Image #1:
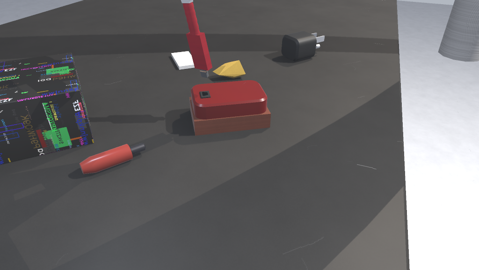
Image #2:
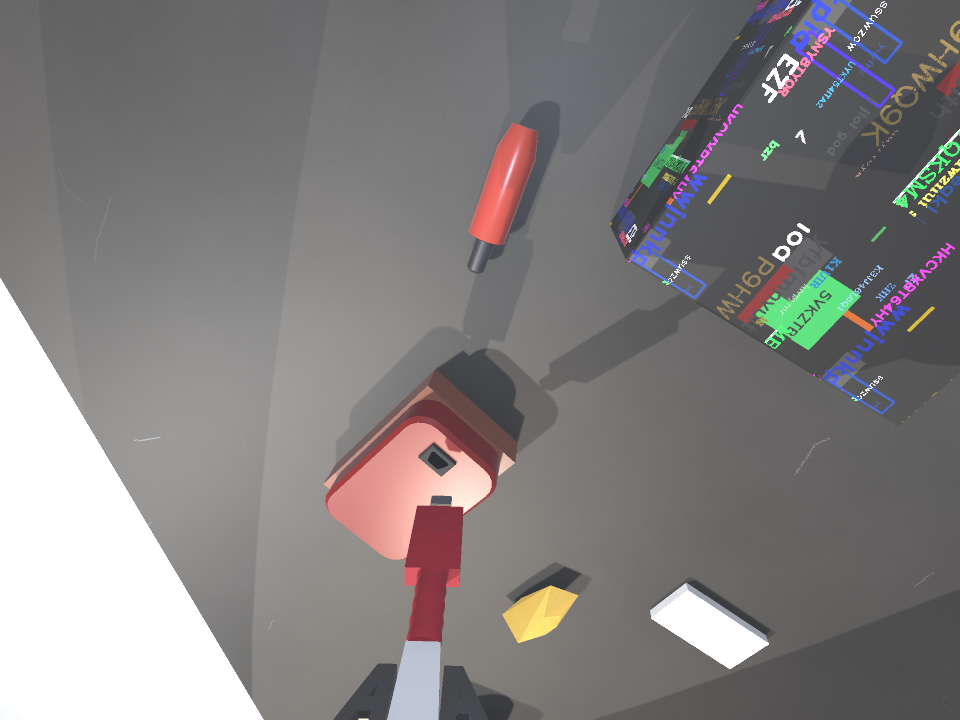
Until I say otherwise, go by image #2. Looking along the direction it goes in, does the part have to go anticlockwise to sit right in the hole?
No
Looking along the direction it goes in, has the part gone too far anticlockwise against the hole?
Yes
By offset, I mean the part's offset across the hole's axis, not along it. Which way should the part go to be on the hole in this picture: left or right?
left
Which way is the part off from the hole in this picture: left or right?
right
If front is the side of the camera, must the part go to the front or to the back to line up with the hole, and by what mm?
To the front, 4.7 mm.
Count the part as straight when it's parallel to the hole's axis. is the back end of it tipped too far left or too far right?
right
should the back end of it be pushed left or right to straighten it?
left
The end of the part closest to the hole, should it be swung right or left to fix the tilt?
It should be swung right.
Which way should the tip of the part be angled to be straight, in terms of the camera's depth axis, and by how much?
Toward the camera, 9°
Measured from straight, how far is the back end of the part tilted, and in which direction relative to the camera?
9°, toward the camera
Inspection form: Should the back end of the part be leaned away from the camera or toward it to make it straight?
The back end should be leaned 9° away from the camera.
